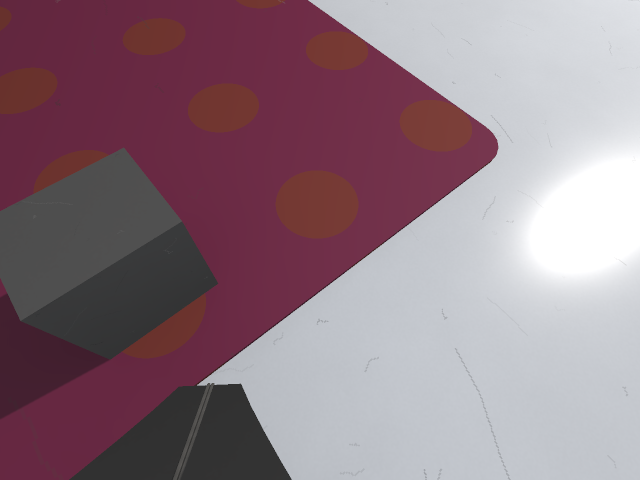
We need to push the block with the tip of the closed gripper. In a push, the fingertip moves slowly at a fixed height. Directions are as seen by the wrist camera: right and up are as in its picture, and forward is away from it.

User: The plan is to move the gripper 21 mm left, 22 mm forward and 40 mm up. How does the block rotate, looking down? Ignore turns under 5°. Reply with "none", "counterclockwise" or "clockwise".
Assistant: counterclockwise

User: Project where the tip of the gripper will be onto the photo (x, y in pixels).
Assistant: (160, 224)

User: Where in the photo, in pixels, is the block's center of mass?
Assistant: (116, 258)

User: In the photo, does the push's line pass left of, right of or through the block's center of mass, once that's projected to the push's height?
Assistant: Right of it
